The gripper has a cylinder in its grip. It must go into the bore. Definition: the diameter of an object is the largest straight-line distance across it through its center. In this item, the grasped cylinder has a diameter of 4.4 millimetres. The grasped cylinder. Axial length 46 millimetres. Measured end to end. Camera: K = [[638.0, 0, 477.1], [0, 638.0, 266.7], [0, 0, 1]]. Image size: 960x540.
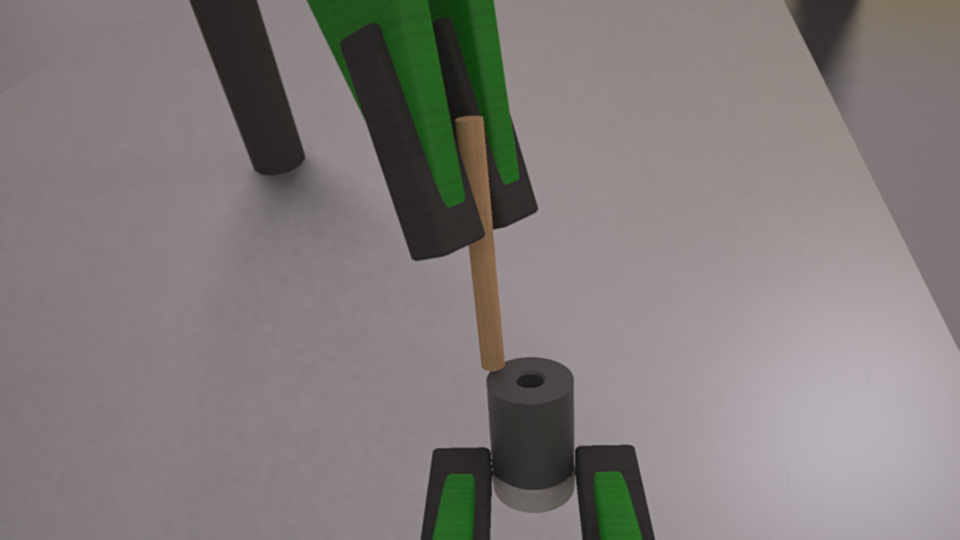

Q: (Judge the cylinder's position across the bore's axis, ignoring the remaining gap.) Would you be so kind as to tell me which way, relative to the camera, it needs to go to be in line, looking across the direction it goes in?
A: Toward the camera

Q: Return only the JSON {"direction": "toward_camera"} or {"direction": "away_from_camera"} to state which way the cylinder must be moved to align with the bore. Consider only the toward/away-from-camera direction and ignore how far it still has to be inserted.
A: {"direction": "toward_camera"}

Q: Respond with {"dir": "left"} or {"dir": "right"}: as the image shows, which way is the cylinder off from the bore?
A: {"dir": "left"}

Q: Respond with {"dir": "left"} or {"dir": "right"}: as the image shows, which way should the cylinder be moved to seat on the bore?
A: {"dir": "right"}

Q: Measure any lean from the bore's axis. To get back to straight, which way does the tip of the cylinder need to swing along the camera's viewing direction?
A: Toward the camera

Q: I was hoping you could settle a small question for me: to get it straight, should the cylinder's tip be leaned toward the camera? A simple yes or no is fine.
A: Yes

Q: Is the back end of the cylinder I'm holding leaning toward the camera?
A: Yes.

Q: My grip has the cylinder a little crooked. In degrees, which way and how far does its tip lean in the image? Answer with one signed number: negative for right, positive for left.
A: -2°

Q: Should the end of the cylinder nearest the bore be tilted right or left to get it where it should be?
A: left

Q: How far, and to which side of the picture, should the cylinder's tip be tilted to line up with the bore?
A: 2° to the left
